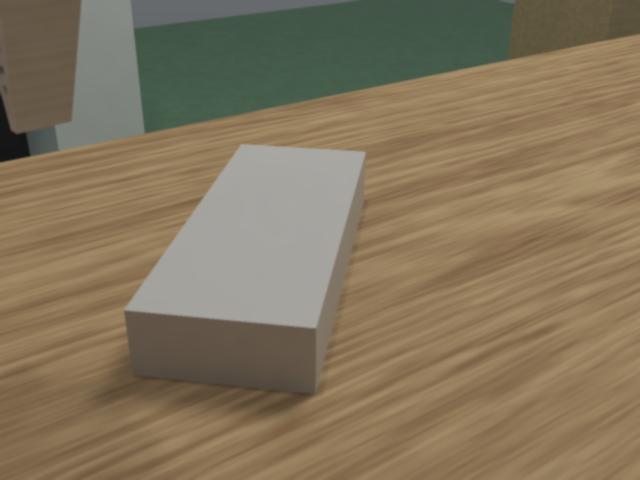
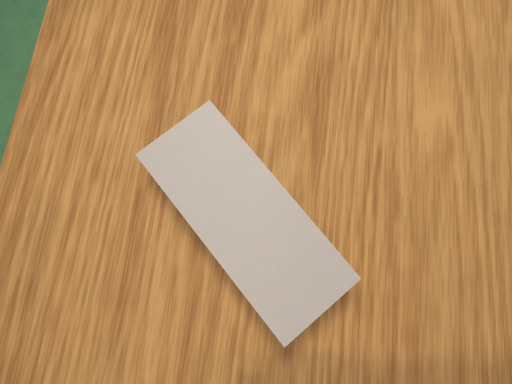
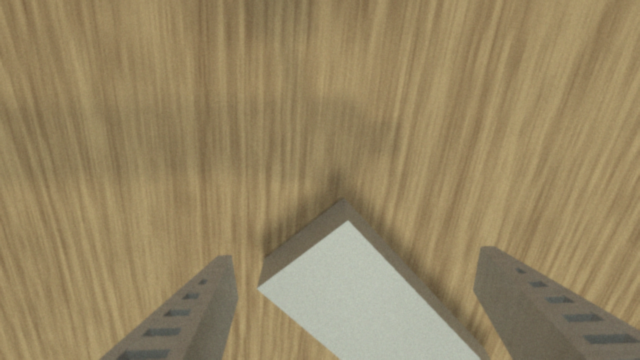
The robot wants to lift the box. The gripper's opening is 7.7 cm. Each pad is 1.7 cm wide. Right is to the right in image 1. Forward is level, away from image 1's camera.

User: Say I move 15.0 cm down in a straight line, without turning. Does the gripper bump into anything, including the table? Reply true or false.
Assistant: true
